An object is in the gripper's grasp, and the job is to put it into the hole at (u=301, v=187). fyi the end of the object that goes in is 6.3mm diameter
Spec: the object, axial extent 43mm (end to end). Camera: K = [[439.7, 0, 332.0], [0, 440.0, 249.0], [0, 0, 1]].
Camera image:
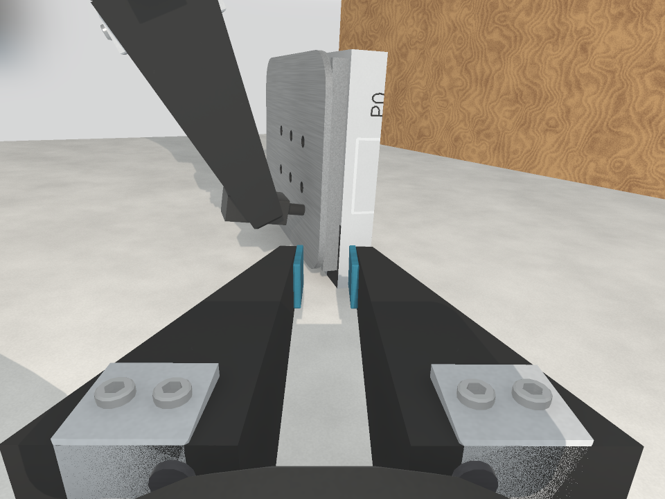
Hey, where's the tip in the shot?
(303, 210)
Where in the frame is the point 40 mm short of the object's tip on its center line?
(230, 204)
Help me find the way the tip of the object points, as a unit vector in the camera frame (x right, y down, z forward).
[0.92, 0.04, 0.38]
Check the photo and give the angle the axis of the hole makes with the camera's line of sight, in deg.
75°
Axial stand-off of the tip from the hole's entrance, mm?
1.0 mm
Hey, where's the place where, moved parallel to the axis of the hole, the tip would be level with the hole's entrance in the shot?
(305, 209)
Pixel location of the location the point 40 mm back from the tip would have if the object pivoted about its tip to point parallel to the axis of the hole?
(229, 213)
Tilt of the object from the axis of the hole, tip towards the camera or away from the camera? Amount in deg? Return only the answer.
away, 4°
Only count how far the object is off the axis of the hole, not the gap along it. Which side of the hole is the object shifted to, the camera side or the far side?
The camera side, 5.2 mm.
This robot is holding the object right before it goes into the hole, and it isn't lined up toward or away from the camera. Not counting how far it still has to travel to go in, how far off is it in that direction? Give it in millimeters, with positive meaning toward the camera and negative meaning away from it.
+5.2 mm
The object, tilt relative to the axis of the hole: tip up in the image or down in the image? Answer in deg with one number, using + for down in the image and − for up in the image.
7
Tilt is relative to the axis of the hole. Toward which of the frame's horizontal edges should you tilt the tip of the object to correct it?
Toward the top edge
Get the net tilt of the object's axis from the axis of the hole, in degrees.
8°
